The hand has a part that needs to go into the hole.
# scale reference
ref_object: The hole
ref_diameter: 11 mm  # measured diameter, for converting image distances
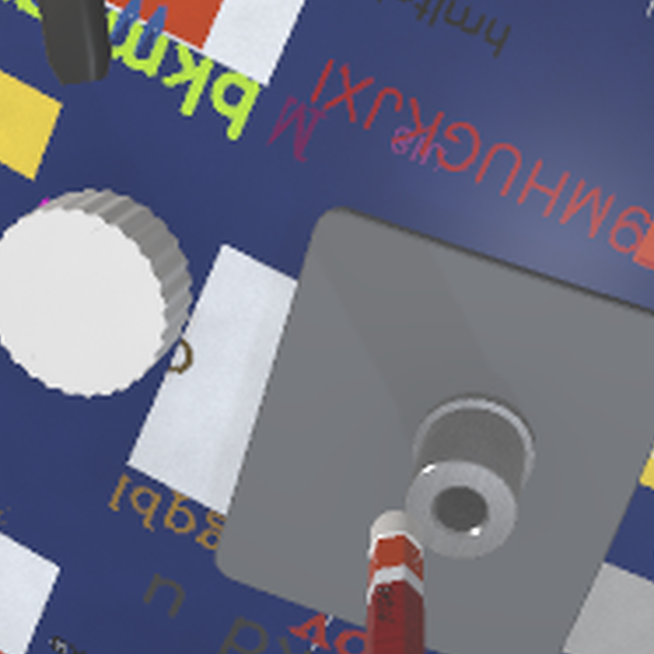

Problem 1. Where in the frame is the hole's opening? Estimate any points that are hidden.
(460, 511)
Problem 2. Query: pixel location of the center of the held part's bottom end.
(396, 531)
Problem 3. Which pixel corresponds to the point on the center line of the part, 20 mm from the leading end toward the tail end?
(395, 574)
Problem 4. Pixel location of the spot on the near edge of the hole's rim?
(466, 490)
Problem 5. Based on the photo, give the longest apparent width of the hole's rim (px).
52
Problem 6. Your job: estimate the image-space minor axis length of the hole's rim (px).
44
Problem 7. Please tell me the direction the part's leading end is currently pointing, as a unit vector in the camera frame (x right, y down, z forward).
[0.00, 0.01, 1.00]
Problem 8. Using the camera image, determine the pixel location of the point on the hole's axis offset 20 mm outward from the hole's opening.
(448, 558)
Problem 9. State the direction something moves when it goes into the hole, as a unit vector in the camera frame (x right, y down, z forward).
[0.16, -0.10, 0.98]
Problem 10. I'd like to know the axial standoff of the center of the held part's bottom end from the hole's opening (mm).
21.2
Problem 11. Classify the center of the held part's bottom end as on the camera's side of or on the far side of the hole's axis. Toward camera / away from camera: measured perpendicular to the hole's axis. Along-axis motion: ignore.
camera's side
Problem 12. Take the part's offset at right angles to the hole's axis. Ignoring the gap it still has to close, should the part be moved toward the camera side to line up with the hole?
No
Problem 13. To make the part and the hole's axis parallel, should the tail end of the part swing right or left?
left
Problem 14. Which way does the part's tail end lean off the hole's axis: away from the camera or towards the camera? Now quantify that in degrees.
8.3° towards
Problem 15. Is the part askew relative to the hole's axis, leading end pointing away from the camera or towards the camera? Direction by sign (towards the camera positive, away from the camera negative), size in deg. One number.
-8.3
